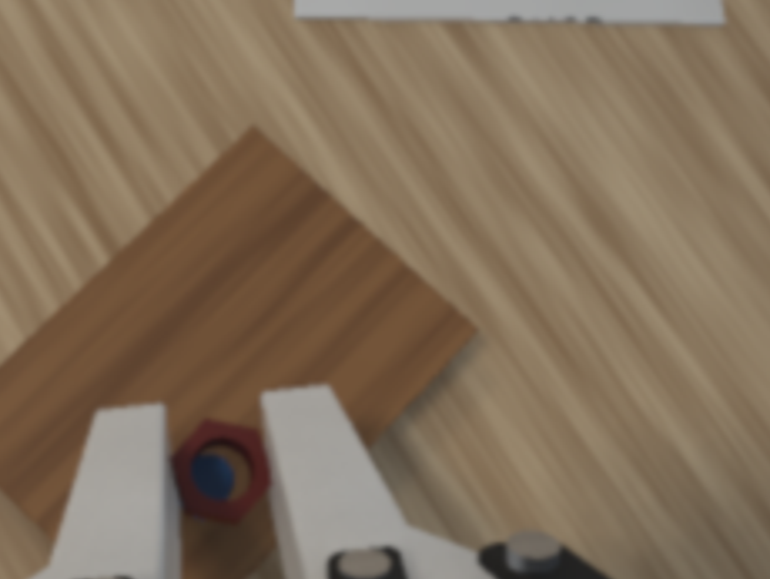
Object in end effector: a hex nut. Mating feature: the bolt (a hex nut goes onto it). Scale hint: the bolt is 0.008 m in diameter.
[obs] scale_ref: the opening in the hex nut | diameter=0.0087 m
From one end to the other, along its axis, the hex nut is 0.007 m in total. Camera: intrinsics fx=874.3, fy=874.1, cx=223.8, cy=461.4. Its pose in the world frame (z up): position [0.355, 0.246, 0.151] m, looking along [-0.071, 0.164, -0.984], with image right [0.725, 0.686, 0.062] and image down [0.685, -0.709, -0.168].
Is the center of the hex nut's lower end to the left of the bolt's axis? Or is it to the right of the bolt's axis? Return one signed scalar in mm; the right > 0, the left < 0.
+1.6
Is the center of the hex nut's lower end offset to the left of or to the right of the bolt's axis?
right
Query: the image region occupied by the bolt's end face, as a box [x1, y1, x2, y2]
[181, 452, 234, 505]
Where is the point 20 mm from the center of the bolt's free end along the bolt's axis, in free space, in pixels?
x=214, y=454
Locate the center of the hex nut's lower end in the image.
x=219, y=476
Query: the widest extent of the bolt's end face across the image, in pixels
54
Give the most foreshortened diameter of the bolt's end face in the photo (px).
53
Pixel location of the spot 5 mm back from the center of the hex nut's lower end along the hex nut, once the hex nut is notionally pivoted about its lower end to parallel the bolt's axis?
x=221, y=471
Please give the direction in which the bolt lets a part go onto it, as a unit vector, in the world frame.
[0.00, 0.00, -1.00]
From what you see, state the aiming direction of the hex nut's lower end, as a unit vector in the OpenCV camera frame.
[-0.08, 0.17, 0.98]
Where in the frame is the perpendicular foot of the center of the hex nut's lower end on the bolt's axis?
x=207, y=478
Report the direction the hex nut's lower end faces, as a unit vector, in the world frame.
[-0.01, -0.01, -1.00]
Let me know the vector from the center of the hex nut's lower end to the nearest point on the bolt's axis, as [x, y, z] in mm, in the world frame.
[-1.0, -1.3, 0.0]
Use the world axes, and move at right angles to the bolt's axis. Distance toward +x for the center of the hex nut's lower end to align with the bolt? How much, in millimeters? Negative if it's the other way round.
-1.0
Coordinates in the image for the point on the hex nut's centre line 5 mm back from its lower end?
x=221, y=471
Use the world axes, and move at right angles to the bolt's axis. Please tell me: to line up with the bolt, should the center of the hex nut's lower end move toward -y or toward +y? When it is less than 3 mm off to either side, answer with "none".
none
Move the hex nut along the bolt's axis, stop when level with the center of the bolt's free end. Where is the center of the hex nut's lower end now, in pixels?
x=219, y=477
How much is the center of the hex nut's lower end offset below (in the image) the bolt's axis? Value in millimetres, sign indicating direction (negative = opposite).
-0.3
